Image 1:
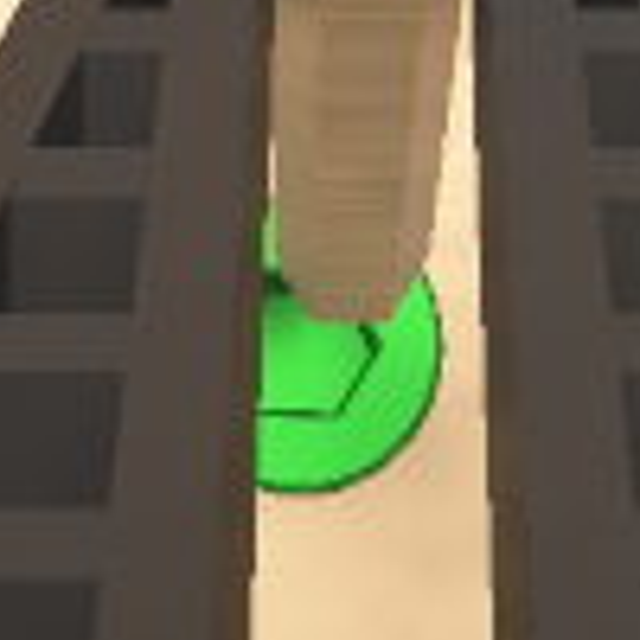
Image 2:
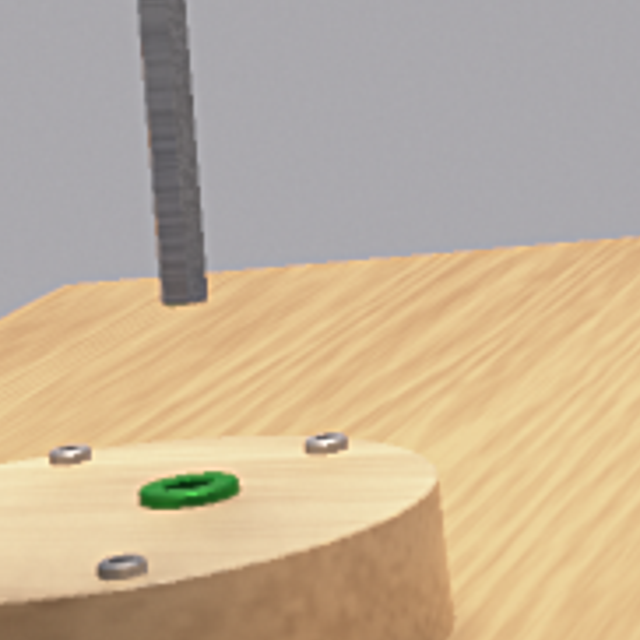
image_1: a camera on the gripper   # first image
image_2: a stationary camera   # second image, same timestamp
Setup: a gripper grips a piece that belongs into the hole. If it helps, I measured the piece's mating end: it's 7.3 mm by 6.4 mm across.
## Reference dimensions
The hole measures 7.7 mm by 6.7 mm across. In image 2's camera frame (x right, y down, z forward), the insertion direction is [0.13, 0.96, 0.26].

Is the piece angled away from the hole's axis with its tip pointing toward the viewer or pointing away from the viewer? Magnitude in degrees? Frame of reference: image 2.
4.8° toward
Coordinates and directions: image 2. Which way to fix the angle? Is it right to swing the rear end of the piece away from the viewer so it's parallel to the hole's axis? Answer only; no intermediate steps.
no
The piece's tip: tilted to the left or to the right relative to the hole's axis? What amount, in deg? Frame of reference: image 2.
3.2° left
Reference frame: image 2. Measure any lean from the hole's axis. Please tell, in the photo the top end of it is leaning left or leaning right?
right
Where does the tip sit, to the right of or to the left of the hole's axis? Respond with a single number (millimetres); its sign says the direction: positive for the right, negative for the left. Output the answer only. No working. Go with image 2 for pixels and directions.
3.0
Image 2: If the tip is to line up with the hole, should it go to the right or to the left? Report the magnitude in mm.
3.0 mm left
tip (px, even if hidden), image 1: [350, 255]
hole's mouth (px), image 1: [300, 341]
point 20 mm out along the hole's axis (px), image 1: [293, 295]
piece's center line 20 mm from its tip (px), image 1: [357, 147]
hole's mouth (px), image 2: [188, 483]
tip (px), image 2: [184, 304]
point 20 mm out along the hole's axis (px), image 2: [169, 347]
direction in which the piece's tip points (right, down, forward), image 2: [0.08, 0.98, 0.18]
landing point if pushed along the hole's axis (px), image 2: [208, 480]
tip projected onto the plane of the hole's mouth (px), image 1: [353, 318]
